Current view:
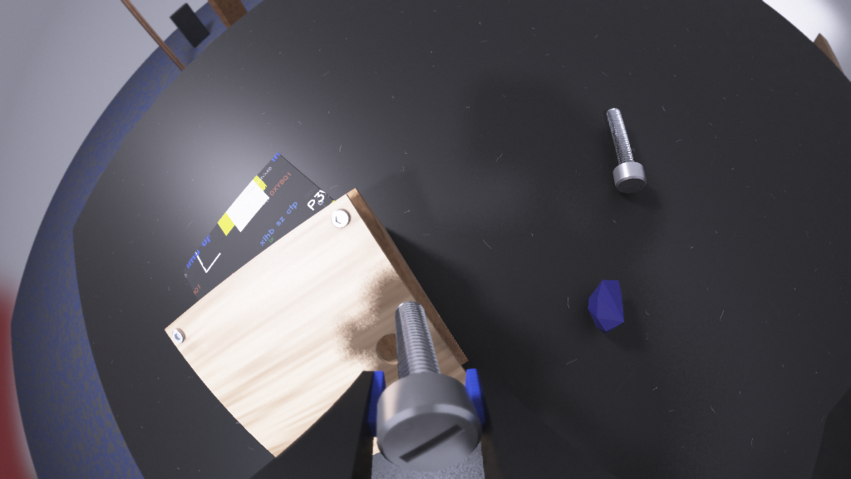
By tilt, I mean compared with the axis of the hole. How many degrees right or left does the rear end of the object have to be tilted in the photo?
3° right.
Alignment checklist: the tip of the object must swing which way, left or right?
left
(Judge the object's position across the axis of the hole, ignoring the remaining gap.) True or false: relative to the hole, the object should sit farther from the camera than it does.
True
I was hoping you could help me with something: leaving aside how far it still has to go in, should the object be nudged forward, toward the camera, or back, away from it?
back
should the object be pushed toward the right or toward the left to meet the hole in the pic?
toward the left
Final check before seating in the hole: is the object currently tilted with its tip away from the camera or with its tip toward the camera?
It is tilted with its tip 5° toward the camera.
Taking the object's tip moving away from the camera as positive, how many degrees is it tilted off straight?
-5°
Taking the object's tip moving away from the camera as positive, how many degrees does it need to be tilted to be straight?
5°
